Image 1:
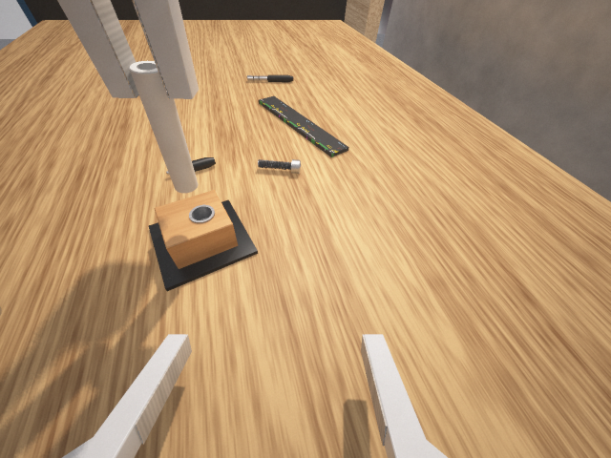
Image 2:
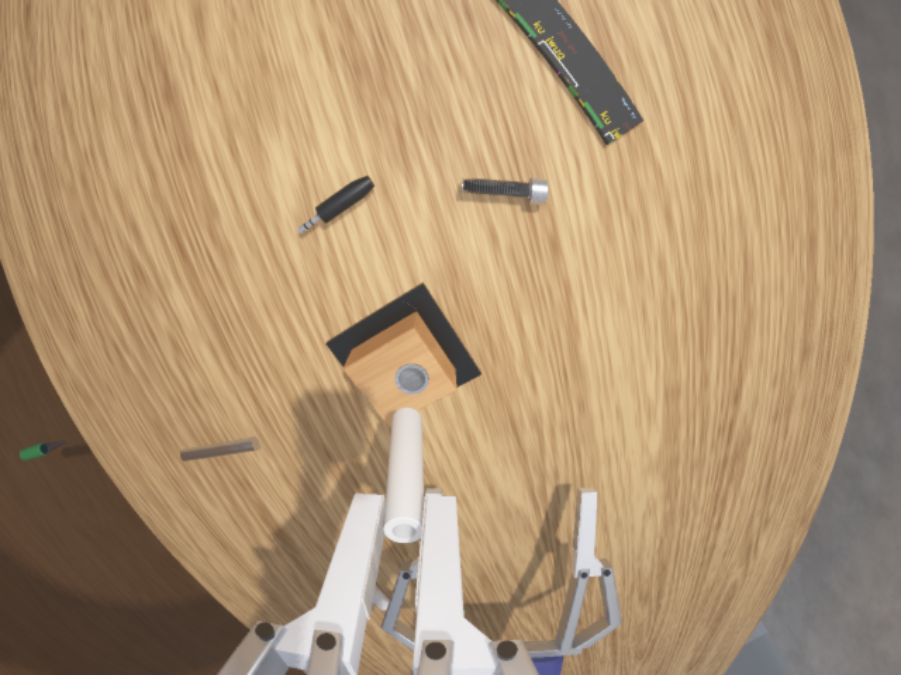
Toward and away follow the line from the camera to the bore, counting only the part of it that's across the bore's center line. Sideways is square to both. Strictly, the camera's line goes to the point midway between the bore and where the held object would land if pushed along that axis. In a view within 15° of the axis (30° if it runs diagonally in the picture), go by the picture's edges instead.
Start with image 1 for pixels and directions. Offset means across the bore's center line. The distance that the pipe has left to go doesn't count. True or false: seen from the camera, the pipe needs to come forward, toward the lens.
False
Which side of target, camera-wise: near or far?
Near.
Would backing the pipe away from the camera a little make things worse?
No
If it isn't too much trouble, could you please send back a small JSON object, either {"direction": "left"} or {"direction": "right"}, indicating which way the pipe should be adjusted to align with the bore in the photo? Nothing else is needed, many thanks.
{"direction": "right"}
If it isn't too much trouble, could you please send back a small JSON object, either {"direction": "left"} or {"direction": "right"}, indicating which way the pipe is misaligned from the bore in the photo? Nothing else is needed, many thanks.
{"direction": "left"}
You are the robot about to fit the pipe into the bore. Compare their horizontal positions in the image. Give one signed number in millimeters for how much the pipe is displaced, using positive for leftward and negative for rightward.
+2.7 mm
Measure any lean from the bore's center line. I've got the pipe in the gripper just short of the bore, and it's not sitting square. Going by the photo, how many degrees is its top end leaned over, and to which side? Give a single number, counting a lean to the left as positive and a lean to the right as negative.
-2°
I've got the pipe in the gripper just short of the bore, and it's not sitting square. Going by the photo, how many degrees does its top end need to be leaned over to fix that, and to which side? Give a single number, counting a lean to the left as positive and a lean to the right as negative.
2°
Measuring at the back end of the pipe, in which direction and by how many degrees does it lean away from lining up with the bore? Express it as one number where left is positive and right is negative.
-2°
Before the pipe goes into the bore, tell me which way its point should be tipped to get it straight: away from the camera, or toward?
Toward
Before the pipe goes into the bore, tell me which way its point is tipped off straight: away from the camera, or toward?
Away
